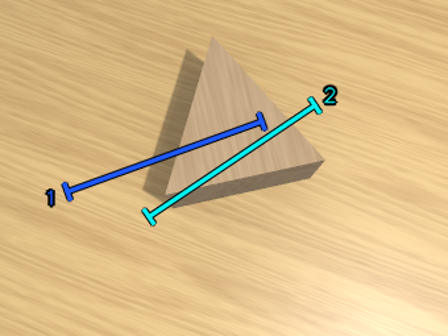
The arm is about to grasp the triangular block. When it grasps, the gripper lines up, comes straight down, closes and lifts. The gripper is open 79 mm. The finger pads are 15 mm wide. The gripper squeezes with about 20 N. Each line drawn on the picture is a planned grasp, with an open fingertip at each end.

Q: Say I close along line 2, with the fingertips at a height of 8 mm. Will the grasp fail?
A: No
